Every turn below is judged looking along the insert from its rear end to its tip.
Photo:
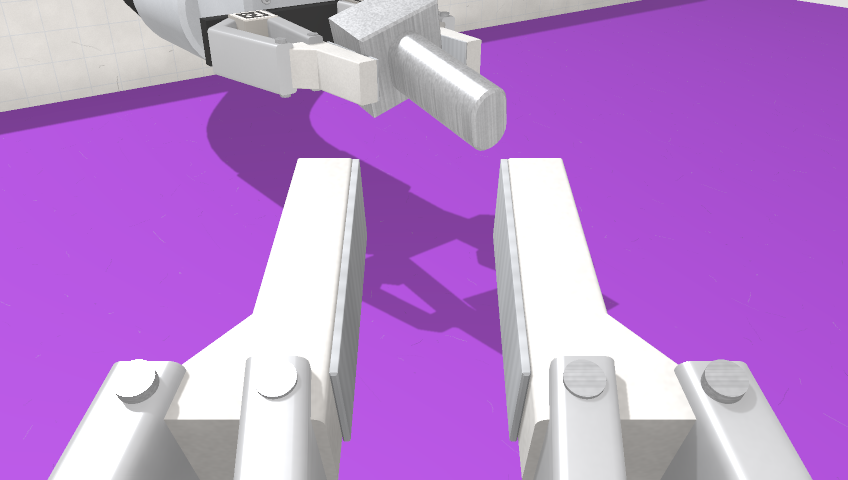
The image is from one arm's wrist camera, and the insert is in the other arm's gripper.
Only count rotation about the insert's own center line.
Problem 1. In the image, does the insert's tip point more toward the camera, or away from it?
toward
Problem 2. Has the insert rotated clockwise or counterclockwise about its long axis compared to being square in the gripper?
clockwise
